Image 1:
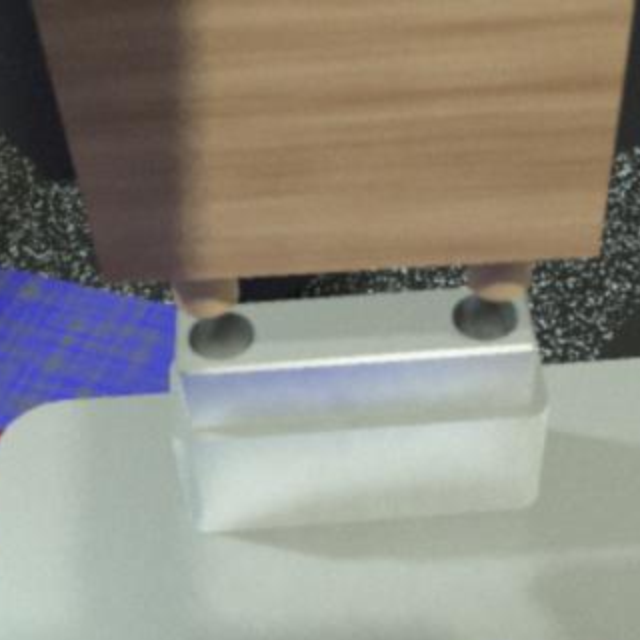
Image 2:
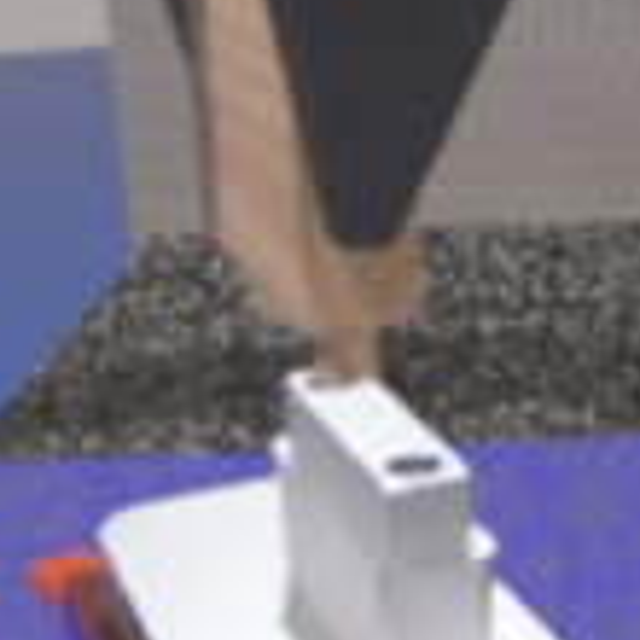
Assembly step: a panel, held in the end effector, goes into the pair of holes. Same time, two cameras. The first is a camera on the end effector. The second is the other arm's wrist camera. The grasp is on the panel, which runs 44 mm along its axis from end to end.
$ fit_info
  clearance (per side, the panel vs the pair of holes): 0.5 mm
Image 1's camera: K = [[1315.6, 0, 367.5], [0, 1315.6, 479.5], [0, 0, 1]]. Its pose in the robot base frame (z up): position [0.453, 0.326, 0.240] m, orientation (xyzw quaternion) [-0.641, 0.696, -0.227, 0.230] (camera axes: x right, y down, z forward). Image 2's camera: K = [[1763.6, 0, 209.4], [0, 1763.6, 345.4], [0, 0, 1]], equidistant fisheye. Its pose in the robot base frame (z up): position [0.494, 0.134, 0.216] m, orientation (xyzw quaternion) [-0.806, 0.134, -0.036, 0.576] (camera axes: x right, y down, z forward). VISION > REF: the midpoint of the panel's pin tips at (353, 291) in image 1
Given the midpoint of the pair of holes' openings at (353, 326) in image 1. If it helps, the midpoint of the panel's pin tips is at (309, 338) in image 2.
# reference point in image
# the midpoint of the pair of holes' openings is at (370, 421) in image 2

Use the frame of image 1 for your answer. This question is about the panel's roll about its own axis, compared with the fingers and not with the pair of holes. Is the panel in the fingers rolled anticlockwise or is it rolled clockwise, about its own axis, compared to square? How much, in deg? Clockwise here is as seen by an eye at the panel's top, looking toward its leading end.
0°
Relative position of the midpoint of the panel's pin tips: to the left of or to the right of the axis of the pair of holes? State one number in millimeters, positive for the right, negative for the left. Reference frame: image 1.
+0.1
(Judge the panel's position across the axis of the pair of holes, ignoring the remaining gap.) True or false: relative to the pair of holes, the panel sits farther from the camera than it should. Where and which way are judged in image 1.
False
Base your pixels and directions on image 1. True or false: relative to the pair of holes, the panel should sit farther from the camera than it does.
True
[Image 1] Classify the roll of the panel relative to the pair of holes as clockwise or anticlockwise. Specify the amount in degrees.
clockwise, 1°
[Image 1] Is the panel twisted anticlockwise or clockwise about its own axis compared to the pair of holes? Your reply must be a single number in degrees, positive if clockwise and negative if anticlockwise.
+1
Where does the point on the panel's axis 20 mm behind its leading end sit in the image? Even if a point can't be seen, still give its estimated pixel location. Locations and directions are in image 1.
(343, 128)
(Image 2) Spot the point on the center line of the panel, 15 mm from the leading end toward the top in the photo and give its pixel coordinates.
(300, 217)
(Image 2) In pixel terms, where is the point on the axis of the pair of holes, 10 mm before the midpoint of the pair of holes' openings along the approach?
(365, 344)
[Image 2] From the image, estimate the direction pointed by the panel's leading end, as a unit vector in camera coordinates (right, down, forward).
[0.09, 0.94, 0.33]
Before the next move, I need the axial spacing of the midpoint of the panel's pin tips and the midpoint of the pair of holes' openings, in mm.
12.0 mm
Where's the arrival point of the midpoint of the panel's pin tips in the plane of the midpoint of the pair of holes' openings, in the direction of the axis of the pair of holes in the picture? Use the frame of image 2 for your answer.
(317, 431)
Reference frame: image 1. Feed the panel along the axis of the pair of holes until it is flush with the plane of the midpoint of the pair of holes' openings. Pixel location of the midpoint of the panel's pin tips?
(357, 370)
